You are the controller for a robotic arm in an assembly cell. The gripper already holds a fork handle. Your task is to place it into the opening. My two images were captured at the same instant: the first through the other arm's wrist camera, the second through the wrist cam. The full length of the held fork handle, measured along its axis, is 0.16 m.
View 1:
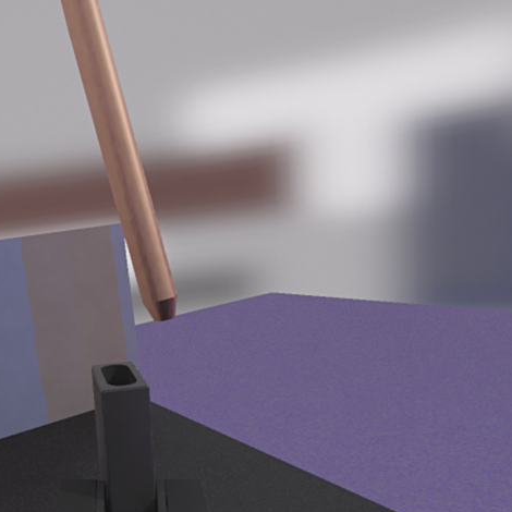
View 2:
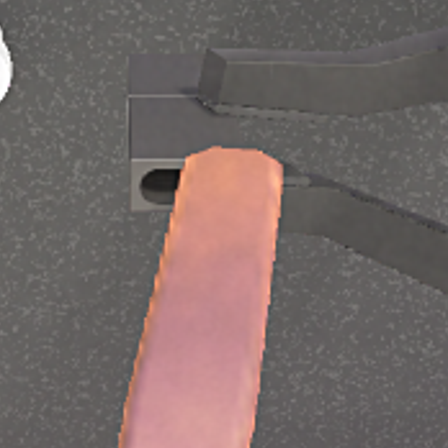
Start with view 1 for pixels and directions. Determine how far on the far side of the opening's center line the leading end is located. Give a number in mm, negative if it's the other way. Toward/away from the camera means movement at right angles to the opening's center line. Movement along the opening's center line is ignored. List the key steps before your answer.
View 1: leading end at [164, 319], opening at [118, 374]
View 2: leading end at [235, 157], opening at [189, 186]
Let g be the gap along the axis, d the offset away from view 1's camera, and s the offset to the right in view 1
s ≈ 10.1 mm
In view 1 it looks 10.1 mm out along the axis: 0.96 g + 0.28 d - 0.01 s = 10.1
In view 2 it looks 7.5 mm across the axis (right is positive): -0.93 d + 0.36 s = 7.5
Solving: g = 11.8 mm, d = -4.2 mm
So: -4.2
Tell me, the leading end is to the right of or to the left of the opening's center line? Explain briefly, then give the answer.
Leading end at [164, 319], opening at [118, 374]
Gap along the axis ≈ 12.0 mm
Pushed straight in, it lands at [167, 377]
Its miss has a component of 49.1 px to the right
Scale that way ≈ 4.87 px/mm
Offset = 49.1 / 4.87 = 10.1 mm
So: Right
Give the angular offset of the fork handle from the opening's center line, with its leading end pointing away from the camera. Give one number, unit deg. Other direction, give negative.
-7
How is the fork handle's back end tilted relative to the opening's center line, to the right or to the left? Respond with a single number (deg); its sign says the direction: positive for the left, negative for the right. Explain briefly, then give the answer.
Leading end at [164, 319]
50 mm back along its center line: [96, 68]
If it were straight, that would be at [150, 44]
The difference has a component of 55.4 px to the left
At about 5.42 px/mm, that's 55.4 / 5.42 = 10.2 mm
Its back end leans asin(10.2 / 50) = 12° that way, so its leading end points to the right
So: 12
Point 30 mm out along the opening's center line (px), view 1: [107, 229]
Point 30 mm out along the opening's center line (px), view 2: [200, 260]
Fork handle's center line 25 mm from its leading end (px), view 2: [219, 246]
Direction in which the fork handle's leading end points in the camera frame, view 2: [0.23, -0.61, 0.76]
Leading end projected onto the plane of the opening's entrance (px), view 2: [228, 133]
